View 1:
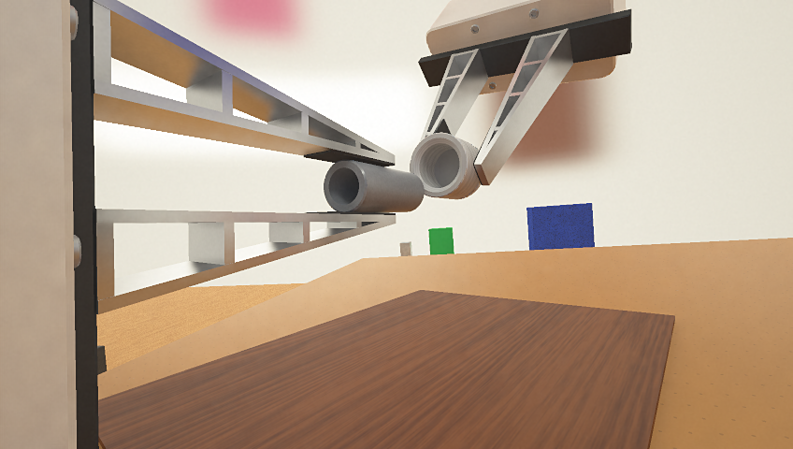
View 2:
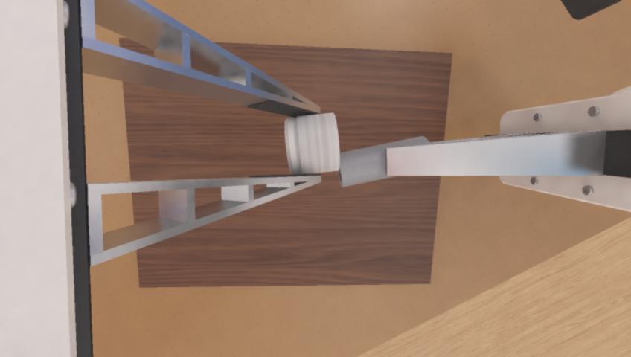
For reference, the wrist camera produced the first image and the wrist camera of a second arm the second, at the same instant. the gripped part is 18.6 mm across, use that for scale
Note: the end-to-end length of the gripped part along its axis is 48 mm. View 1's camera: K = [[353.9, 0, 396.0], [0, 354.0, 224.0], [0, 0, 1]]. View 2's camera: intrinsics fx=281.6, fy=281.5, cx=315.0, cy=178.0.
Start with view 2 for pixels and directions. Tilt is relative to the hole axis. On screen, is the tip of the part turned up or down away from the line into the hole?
down
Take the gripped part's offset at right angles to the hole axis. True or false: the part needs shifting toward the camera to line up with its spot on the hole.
True
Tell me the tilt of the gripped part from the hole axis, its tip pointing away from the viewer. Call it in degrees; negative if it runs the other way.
-1
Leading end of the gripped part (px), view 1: (405, 192)
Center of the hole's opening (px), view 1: (436, 165)
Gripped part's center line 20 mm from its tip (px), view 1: (384, 190)
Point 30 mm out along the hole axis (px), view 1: (399, 155)
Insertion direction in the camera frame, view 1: [0.55, -0.02, 0.83]
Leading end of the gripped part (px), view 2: (338, 170)
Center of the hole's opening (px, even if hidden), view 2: (336, 142)
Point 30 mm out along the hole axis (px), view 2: (395, 135)
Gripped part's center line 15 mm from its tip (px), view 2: (365, 165)
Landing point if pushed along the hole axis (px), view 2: (336, 170)
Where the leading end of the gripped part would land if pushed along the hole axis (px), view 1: (407, 192)
